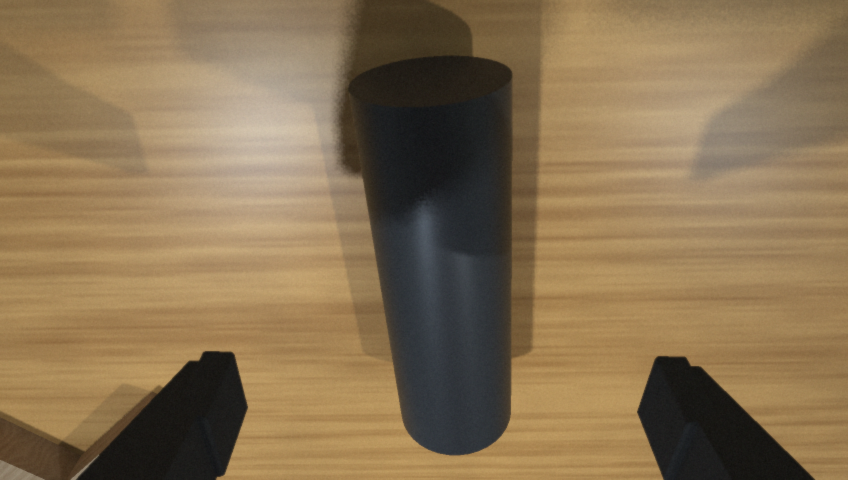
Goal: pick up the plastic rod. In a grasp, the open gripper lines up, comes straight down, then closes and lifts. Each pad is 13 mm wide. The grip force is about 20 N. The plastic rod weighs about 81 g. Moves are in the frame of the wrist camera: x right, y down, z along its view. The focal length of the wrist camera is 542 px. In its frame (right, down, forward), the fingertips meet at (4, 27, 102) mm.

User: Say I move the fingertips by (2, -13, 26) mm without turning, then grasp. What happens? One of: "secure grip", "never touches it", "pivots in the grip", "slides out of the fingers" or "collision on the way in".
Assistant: slides out of the fingers
